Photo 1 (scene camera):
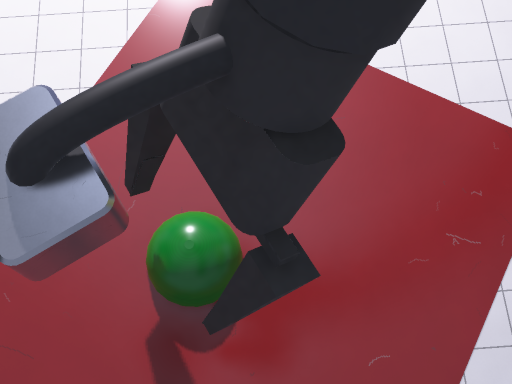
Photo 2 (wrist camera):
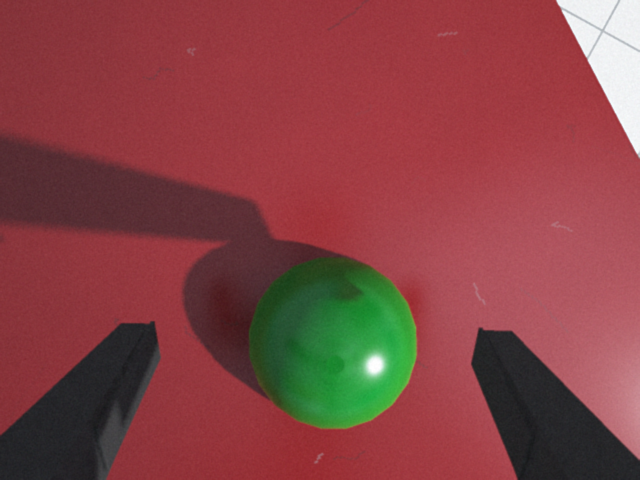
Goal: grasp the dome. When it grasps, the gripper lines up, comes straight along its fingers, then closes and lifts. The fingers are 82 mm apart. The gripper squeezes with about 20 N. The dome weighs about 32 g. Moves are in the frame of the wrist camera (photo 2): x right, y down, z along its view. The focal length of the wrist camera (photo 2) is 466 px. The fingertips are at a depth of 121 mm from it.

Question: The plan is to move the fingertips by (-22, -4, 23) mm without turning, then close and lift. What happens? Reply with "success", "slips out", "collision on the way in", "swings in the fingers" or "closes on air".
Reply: collision on the way in

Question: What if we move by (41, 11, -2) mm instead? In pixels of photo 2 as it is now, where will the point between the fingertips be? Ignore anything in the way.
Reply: (475, 387)

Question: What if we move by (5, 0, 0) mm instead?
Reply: (334, 342)

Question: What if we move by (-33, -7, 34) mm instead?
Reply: (216, 299)
